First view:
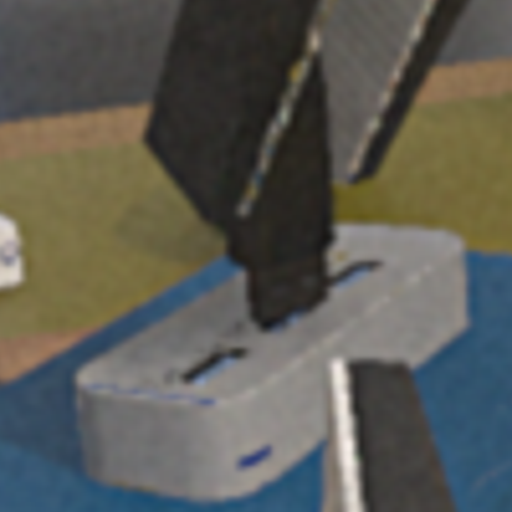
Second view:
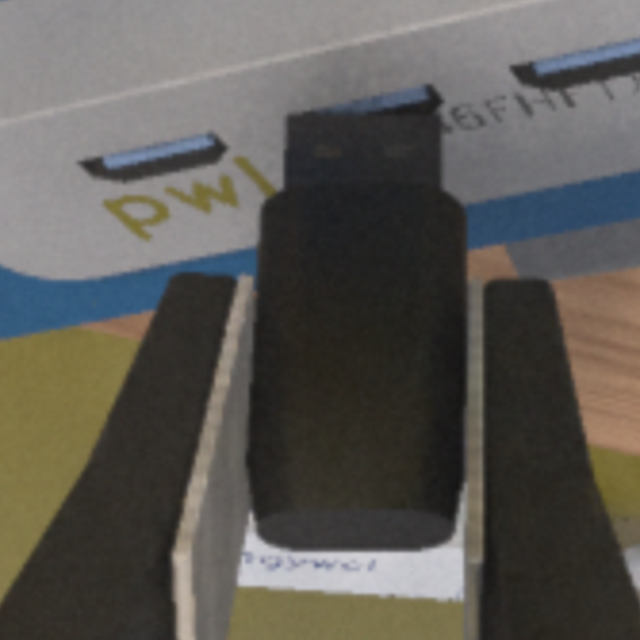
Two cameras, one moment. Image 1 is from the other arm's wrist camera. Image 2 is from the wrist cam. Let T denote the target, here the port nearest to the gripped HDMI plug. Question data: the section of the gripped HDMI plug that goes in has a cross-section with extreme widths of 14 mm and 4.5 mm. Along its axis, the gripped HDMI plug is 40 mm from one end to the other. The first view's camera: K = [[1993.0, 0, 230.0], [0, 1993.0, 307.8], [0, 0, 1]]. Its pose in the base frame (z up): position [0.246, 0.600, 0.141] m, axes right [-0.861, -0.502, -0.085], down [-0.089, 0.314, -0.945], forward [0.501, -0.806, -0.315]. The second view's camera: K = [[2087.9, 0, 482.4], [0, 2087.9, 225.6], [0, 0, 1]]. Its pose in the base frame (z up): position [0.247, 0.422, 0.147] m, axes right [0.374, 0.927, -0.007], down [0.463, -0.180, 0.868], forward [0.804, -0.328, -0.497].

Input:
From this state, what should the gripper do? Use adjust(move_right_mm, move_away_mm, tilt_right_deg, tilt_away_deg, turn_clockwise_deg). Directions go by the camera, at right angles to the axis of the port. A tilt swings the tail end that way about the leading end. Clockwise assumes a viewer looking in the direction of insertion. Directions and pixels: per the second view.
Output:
adjust(0.3, -0.1, -1, 2, -23)
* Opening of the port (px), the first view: (286,316)
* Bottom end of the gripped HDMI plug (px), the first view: (286,308)
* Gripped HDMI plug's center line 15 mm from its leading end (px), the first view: (279,215)
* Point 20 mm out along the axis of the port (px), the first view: (276,190)
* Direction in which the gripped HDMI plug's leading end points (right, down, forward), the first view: [0.08, 0.93, 0.35]
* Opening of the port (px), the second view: (368,114)
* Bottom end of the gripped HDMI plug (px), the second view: (365,126)
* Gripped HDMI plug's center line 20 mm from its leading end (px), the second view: (360,319)
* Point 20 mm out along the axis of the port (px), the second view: (360,309)
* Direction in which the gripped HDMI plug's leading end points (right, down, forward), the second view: [-0.01, -0.85, 0.52]
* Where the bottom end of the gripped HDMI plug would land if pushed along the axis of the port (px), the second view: (365,115)
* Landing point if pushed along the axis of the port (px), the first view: (287,316)
